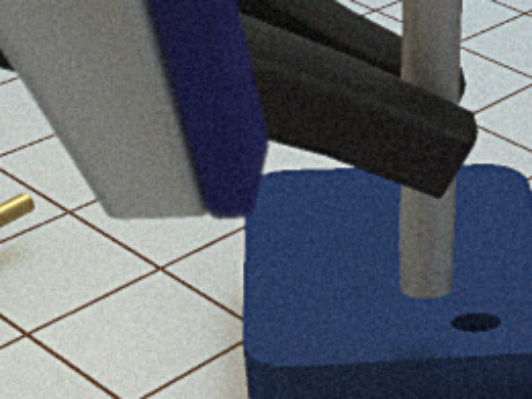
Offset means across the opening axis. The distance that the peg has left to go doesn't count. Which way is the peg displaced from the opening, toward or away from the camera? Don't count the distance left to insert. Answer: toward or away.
toward
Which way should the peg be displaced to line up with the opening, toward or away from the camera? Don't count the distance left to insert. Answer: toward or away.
away
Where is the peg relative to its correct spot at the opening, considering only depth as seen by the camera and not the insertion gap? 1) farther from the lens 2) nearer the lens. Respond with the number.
2
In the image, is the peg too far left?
Yes
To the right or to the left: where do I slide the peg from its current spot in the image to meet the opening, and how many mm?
To the right, 9 mm
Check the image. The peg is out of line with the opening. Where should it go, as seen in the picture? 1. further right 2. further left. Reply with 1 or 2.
1
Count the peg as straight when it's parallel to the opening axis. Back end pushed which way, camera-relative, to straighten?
Toward the camera.
